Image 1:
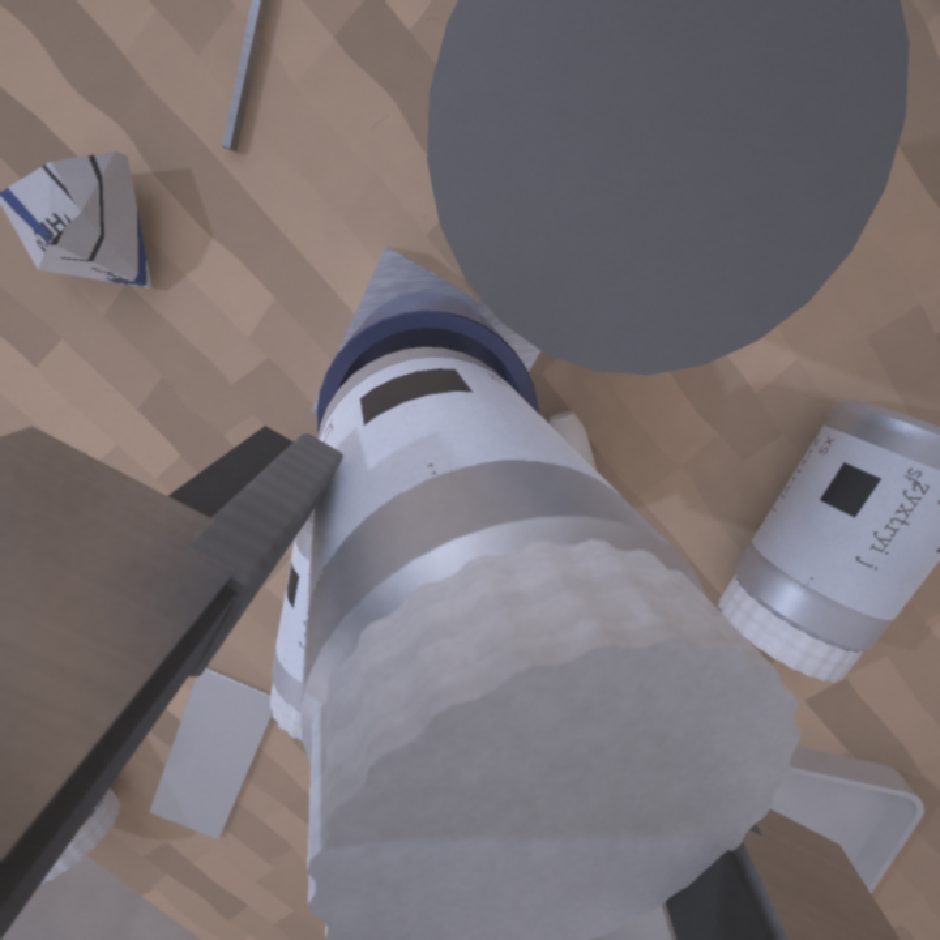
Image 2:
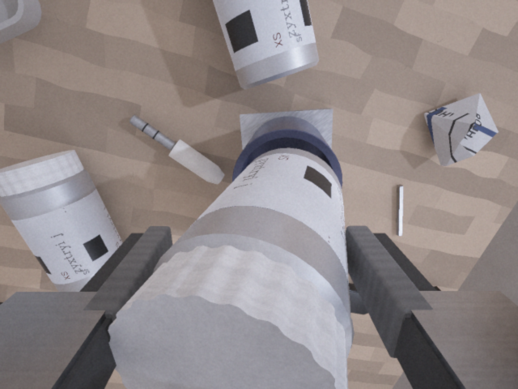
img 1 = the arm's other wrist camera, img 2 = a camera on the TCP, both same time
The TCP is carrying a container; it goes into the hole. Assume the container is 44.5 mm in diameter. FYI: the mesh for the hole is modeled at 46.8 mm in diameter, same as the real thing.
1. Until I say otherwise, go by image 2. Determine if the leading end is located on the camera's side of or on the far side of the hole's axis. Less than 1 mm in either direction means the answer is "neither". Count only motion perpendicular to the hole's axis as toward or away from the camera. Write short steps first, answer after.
Image 2: leading end at (289, 197), hole at (286, 184)
Image 1: leading end at (425, 448), hole at (430, 425)
Let g be the gap along the axis, d the offset away from image 2's camera, and s the offset to the right in image 2
s ≈ 1.3 mm
In image 2 it looks 5.3 mm out along the axis: 0.35 g + 0.94 d - 0.01 s = 5.3
In image 1 it looks 4.8 mm out along the axis: 0.31 g - 0.82 d - 0.49 s = 4.8
Solving: g = 16.4 mm, d = -0.4 mm
=> neither
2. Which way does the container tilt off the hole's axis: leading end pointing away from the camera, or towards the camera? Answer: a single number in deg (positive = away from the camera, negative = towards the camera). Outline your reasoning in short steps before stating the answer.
Leading end at (289, 197)
50 mm back along its center line: (260, 272)
If it were straight, that would be at (290, 271)
The difference has a component of 3.5 px away from the camera
At about 3.06 px/mm, that's 3.5 / 3.06 = 1.1 mm
Its back end leans asin(1.1 / 50) = 1° that way, so its leading end points towards the camera
=> -1
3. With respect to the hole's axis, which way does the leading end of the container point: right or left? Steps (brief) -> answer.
Leading end at (289, 197)
50 mm back along its center line: (260, 272)
If it were straight, that would be at (290, 271)
The difference has a component of 29.7 px left
At about 3.77 px/mm, that's 29.7 / 3.77 = 7.9 mm
Its back end leans asin(7.9 / 50) = 9° that way, so its leading end points right
=> right
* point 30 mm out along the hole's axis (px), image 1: (432, 474)
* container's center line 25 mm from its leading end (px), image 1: (447, 505)
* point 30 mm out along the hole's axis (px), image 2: (285, 211)
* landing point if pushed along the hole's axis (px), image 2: (288, 184)
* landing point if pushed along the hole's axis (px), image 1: (424, 424)
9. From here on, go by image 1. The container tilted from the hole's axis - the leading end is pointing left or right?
left
